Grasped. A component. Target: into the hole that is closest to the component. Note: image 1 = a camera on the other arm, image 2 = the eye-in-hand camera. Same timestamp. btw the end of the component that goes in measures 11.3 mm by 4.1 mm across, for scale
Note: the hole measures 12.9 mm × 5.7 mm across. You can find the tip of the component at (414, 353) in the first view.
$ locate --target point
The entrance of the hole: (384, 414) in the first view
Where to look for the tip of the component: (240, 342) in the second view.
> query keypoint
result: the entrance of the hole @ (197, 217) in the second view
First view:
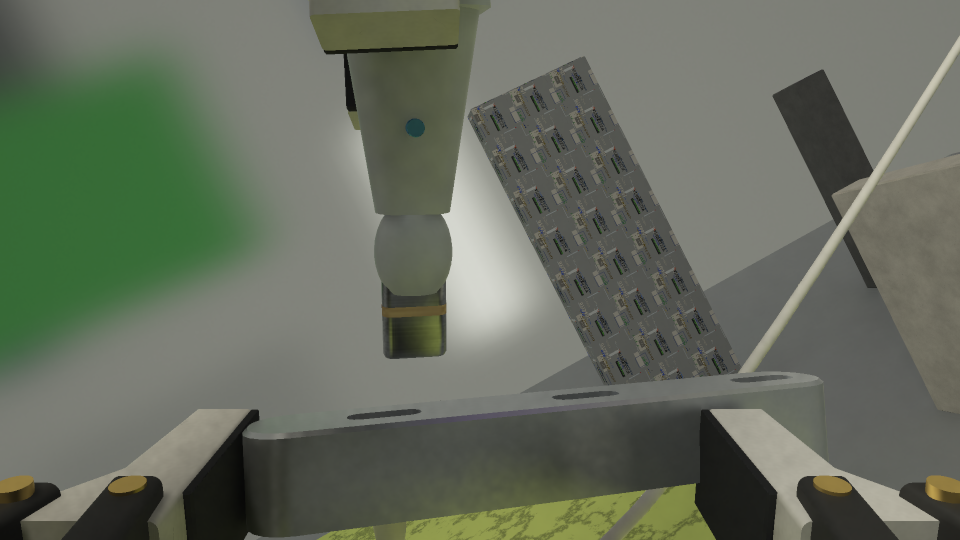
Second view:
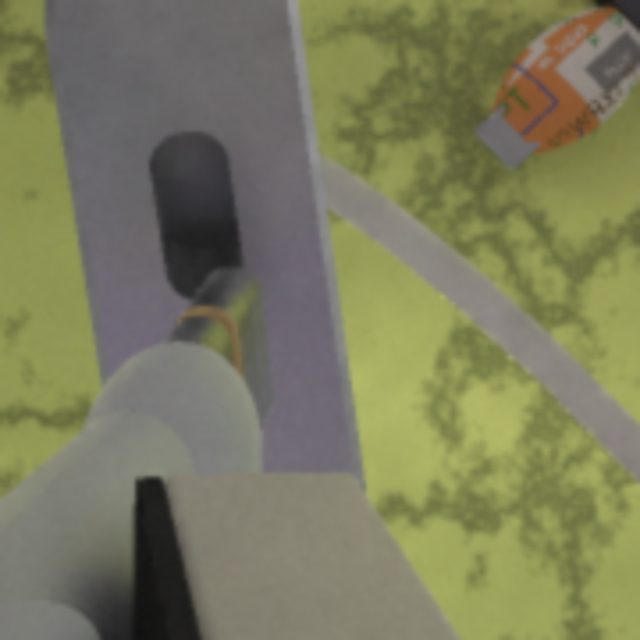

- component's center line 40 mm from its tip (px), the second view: (68, 633)
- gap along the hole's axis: 10.0 mm
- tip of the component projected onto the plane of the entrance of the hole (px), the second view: (234, 292)
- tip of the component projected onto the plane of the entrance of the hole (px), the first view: (417, 409)
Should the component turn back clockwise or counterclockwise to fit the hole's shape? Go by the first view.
counterclockwise
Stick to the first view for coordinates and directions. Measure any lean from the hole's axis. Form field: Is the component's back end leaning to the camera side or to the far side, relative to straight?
The back end leans 16° to the camera side.
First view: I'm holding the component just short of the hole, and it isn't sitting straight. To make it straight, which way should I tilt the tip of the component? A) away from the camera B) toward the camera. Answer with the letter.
B
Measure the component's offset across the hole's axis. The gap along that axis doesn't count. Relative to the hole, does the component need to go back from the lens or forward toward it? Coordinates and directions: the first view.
Forward toward the lens, 2.5 mm.
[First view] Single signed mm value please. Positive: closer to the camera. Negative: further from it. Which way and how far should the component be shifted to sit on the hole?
2.5
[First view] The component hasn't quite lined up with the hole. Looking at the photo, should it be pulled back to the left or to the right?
It should be pulled back to the left.
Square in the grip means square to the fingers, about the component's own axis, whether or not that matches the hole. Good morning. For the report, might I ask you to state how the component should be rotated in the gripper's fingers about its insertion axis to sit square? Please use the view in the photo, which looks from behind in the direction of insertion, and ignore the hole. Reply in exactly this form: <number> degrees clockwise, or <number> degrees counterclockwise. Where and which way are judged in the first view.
8 degrees clockwise
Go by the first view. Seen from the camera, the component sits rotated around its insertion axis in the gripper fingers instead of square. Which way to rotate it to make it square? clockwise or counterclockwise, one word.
clockwise
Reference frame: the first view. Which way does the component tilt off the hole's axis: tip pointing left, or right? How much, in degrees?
left, 2°
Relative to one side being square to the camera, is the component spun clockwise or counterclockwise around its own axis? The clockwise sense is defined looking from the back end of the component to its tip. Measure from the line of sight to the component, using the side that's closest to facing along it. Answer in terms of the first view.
counterclockwise
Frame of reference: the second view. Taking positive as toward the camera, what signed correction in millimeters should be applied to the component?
+6.0 mm
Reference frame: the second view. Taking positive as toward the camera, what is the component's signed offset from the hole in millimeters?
-6.0 mm
